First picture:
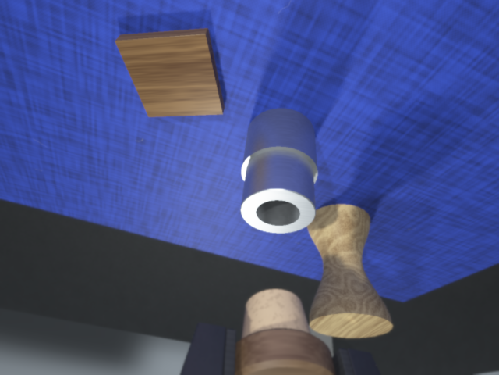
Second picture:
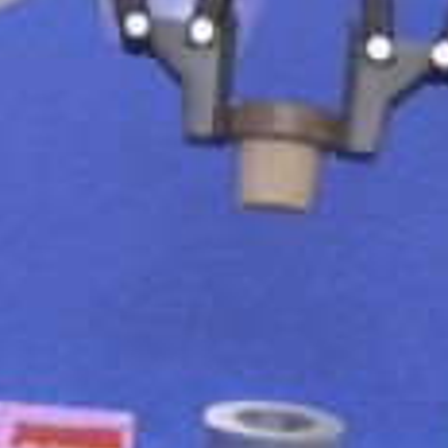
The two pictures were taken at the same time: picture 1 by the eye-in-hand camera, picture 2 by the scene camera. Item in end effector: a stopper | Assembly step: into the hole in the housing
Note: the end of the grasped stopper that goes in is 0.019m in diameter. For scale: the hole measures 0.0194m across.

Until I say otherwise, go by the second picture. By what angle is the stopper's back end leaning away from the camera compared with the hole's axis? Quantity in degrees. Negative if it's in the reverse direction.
19
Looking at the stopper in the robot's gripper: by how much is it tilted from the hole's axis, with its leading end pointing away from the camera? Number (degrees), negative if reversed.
-19
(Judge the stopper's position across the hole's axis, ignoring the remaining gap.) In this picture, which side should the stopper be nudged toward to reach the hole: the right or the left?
It should be nudged toward the right.
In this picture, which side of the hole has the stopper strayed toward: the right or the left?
It has strayed toward the left.
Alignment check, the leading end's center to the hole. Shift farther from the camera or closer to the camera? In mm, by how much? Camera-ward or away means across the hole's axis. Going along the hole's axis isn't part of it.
16.6 mm closer
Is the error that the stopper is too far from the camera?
Yes
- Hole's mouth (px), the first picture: [277, 213]
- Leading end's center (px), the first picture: [273, 308]
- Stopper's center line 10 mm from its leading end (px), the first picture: [276, 341]
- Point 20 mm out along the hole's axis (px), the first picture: [276, 255]
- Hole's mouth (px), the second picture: [275, 420]
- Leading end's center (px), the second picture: [273, 208]
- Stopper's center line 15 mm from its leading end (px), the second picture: [280, 144]
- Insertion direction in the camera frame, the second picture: [-0.08, 0.96, 0.26]
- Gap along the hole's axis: 46.2 mm
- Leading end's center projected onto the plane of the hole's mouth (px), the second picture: [254, 399]
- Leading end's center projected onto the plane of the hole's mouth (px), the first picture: [278, 188]
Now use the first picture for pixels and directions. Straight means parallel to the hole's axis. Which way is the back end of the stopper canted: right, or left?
It's canted right.
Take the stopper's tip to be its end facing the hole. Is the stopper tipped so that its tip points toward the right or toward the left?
Its tip points toward the left.
